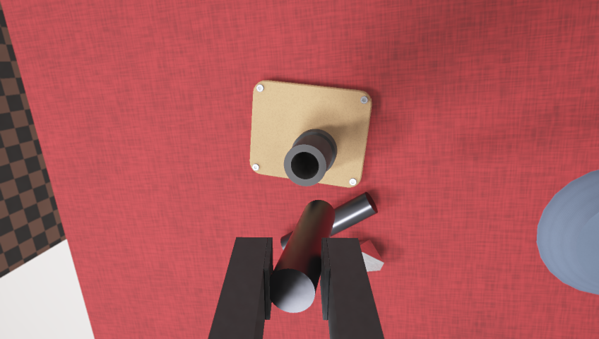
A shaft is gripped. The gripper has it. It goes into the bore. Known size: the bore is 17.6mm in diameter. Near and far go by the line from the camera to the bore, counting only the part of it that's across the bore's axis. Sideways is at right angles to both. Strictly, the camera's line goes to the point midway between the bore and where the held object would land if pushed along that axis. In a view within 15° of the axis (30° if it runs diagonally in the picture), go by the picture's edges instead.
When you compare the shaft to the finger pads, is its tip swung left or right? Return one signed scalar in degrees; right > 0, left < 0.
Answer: 11

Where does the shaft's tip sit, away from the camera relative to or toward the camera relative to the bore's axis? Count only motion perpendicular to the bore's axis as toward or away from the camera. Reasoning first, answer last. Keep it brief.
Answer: Tip at (319, 214), bore at (304, 165)
Gap along the axis ≈ 34.3 mm
Pushed straight in, it lands at (328, 192)
Its miss has a component of 13.0 px away from the camera
Scale that way ≈ 1.52 px/mm
Offset = 13.0 / 1.52 = 8.6 mm
=> Away

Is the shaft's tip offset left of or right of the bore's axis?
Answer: Right

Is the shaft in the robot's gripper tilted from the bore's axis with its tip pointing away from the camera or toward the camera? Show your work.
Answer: If it were straight, the shaft would be seen about 25° from end-on
It's seen about 22° from end-on
Its tail end leans 25 - 22 = 3° toward the camera, so its tip points away from the camera
=> Away
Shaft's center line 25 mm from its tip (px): (312, 233)
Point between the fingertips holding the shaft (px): (296, 260)
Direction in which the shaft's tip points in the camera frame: [0.18, -0.24, 0.95]
